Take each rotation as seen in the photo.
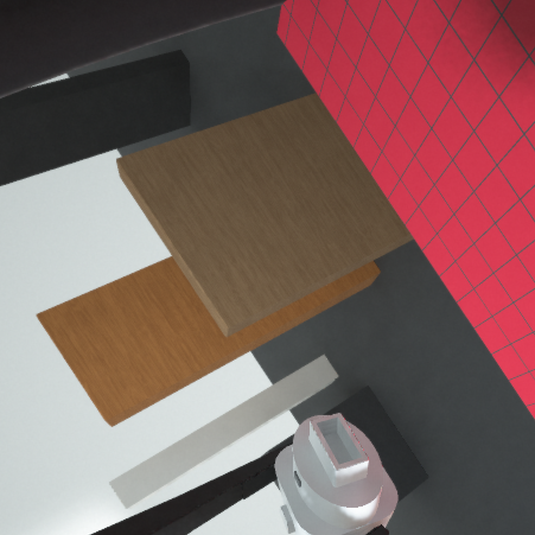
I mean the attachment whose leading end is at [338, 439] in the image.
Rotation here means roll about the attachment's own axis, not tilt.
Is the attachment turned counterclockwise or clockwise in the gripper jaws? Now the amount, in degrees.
Clockwise, 17.3°
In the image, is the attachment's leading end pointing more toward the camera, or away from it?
Toward
